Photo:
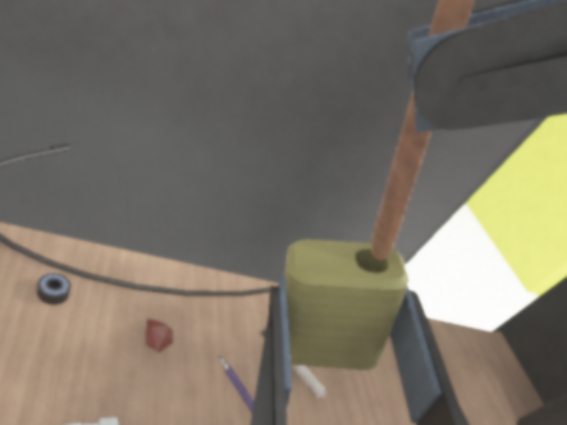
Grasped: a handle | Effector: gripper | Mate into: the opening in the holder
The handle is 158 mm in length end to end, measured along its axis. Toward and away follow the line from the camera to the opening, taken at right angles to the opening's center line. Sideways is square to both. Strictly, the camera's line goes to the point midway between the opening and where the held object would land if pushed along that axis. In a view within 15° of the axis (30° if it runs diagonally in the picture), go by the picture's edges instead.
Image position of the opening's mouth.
(371, 260)
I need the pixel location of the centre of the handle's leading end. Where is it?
(378, 254)
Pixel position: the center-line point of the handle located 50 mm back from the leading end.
(436, 65)
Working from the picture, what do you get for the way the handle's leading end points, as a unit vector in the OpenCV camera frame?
[-0.03, 0.75, 0.66]
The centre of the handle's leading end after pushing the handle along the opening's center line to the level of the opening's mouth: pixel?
(376, 260)
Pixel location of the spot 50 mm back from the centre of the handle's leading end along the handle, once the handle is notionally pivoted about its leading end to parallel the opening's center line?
(435, 65)
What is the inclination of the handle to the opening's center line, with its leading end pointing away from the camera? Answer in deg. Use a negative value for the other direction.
0
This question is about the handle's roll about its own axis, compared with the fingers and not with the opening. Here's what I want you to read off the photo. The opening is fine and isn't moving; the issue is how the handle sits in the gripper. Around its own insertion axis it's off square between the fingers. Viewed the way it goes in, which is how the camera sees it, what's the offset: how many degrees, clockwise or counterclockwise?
8 degrees counterclockwise
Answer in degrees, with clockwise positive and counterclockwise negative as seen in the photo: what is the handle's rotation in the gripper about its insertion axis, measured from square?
-8°
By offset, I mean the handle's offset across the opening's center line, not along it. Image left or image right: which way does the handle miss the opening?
Image right
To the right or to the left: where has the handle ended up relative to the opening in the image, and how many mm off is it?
To the right, 1.4 mm
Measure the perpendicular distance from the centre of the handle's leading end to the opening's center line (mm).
1.7 mm
